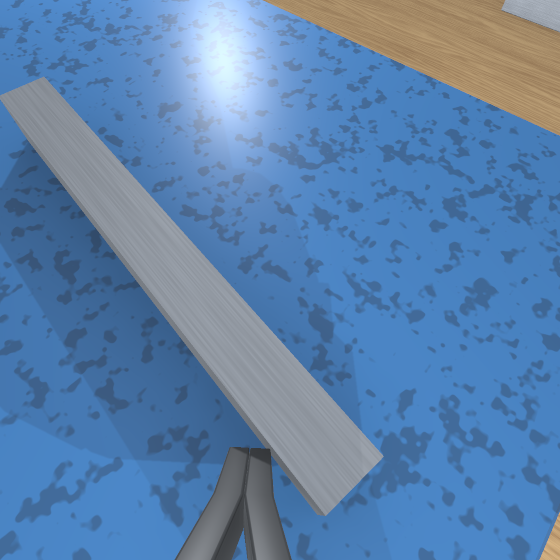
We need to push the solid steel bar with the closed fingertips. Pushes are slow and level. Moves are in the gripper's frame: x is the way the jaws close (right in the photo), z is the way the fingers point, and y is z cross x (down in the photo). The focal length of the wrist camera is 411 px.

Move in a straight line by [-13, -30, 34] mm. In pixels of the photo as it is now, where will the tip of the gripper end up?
[225, 336]

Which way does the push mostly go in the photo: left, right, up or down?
up

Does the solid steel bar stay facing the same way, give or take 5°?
No

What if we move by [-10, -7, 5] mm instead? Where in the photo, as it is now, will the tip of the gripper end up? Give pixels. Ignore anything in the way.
[223, 436]
